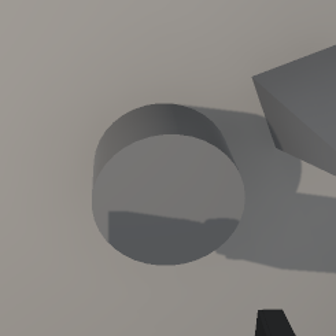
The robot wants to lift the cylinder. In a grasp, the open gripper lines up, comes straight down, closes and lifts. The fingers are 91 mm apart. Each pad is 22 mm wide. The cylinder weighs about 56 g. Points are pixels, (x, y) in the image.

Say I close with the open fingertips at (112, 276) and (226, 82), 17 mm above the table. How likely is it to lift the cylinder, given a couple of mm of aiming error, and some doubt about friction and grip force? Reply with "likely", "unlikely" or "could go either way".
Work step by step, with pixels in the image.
Way in: clear.
The fingers overlap it by 11 mm from their tips.
Width at the pads: 53 mm
Once gripped, the pads press on it head-on.
Weight: about 56 g
Center of mass: (164, 183), 1 mm horizontally from the middle of where it's gripped
The pads can hold that.
Answer: likely
